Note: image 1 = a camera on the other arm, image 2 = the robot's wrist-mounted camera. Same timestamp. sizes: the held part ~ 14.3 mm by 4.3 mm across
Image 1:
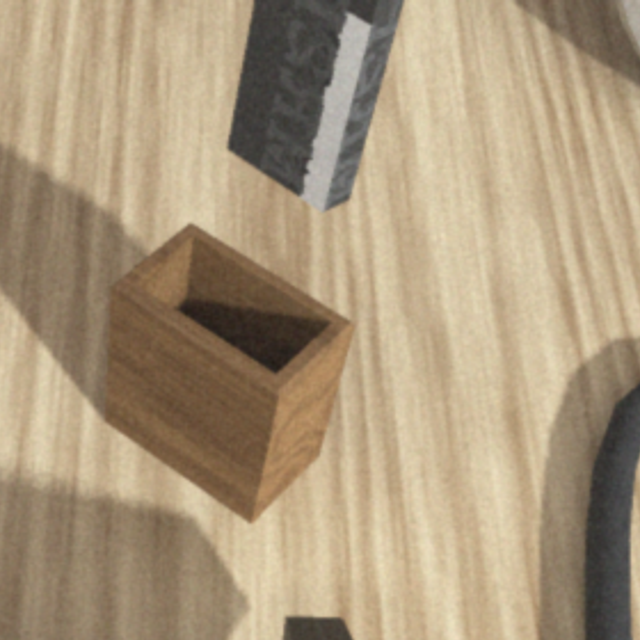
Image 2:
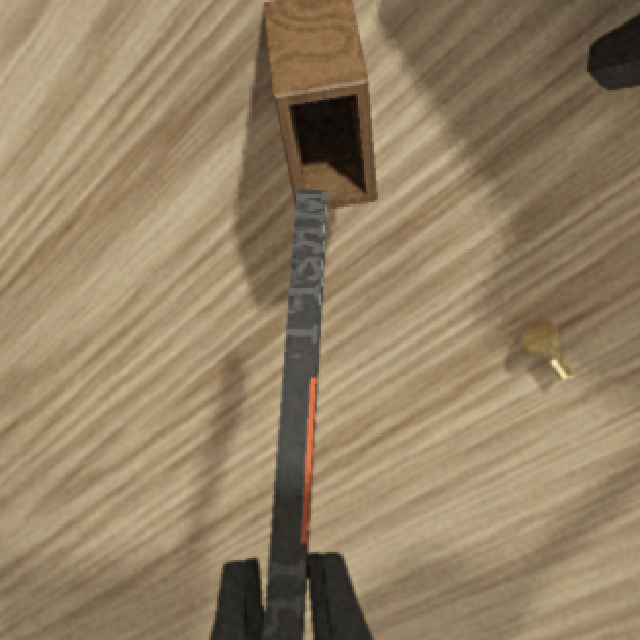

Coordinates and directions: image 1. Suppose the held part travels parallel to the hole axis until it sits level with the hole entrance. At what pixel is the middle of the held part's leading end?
x=266, y=288

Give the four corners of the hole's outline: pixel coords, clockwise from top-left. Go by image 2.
x=288, y=105, x=357, y=93, x=366, y=195, x=306, y=205

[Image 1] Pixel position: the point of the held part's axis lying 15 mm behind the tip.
x=317, y=42

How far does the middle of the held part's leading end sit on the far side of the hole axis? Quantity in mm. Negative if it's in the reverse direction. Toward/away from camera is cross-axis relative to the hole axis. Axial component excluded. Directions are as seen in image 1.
3.2

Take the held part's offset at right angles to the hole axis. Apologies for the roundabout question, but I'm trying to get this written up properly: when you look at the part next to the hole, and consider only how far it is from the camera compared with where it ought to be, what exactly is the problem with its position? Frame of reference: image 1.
It's too far from the camera

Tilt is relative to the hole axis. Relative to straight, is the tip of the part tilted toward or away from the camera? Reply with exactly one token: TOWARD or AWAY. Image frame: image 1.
TOWARD

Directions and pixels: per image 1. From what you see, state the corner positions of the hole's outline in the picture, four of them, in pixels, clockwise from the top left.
x=135, y=283, x=193, y=235, x=332, y=322, x=276, y=374

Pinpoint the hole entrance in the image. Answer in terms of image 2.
x=330, y=153

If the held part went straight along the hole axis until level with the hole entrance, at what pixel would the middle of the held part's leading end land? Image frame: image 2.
x=302, y=151

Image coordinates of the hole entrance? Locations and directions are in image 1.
x=233, y=302

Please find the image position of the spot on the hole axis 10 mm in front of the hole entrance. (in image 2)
x=336, y=194

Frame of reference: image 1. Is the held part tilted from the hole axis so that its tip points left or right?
left

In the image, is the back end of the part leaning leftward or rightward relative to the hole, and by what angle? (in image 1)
Rightward, 2°

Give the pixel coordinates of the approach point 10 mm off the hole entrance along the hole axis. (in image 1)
x=243, y=238

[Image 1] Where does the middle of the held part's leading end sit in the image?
x=287, y=174

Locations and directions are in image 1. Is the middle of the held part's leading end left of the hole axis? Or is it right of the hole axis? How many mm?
right, 3.5 mm

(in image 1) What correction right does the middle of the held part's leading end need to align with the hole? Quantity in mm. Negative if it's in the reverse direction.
-3.5

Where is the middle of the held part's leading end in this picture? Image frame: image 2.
x=312, y=223

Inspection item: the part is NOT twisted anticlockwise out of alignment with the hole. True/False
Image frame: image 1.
True

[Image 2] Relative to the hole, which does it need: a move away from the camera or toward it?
away

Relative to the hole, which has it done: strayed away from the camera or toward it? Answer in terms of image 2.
toward
